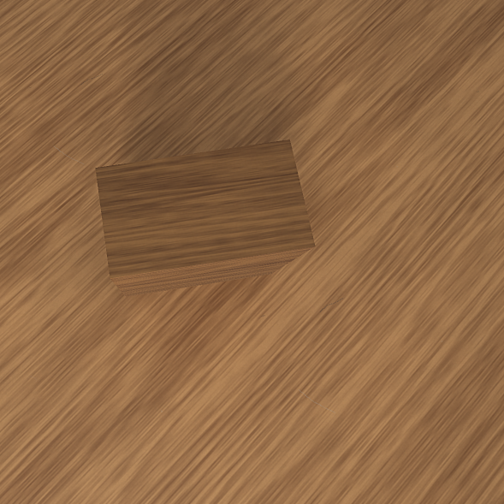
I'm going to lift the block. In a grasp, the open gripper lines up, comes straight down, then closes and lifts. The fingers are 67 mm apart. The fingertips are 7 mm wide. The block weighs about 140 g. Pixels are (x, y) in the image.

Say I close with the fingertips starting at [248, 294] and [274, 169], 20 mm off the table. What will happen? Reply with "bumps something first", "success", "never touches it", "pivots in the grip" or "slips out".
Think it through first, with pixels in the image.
Way in: clear.
The fingers overlap it by 47 mm from their tips.
Width at the pads: 49 mm
Once gripped, the pads press on it about 10° from head-on.
Weight: about 140 g
Center of mass: [196, 229], 35 mm horizontally from the middle of where it's gripped
The pads can hold that.
Answer: success
